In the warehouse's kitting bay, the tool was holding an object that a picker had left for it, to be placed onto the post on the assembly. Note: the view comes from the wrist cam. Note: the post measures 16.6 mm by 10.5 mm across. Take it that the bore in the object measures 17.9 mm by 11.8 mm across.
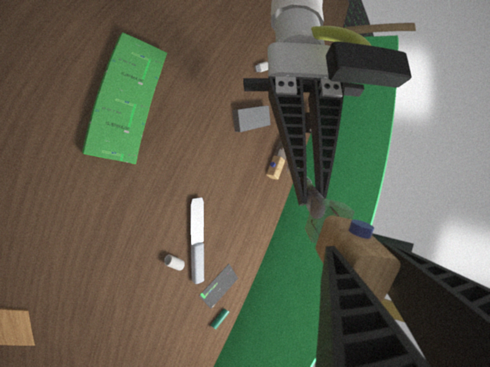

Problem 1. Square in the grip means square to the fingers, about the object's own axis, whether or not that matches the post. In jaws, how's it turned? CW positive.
+12°
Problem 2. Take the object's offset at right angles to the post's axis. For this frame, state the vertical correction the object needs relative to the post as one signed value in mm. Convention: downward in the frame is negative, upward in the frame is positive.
+1.6 mm
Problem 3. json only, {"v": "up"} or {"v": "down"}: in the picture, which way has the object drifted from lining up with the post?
{"v": "down"}
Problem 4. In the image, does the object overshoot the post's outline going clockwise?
Yes.
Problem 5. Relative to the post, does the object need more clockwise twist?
No.
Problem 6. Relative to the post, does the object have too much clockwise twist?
Yes.
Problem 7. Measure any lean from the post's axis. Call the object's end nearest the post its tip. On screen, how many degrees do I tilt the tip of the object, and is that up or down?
2°, up
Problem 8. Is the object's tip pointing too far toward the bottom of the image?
Yes
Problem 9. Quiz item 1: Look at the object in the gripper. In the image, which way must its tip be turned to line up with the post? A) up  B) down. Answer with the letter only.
A
